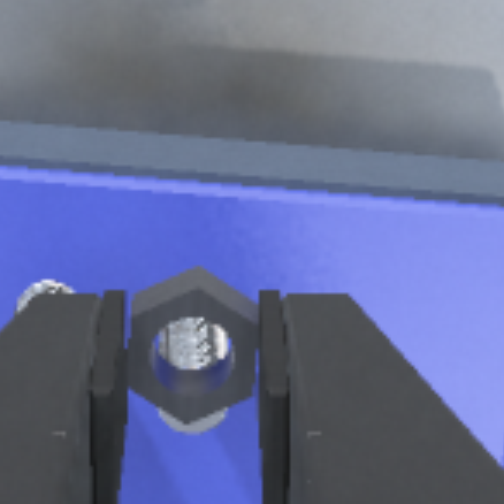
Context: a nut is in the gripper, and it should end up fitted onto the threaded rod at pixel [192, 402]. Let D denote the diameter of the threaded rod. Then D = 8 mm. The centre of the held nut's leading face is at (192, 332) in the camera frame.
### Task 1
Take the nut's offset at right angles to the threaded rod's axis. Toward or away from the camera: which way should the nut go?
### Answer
Away from the camera
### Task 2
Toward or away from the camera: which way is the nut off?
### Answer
Toward the camera
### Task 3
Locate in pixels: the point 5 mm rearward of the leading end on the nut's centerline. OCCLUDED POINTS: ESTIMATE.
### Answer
(192, 350)
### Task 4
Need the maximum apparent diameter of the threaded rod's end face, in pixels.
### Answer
72
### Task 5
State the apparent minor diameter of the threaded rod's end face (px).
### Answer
65
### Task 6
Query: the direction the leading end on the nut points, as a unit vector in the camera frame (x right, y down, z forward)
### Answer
[0.00, -0.34, 0.94]
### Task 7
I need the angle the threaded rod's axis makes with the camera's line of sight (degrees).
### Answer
23.8
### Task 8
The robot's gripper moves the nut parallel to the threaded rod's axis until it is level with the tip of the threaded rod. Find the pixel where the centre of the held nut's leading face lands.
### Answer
(193, 314)
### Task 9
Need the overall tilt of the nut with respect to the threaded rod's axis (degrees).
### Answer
0.0
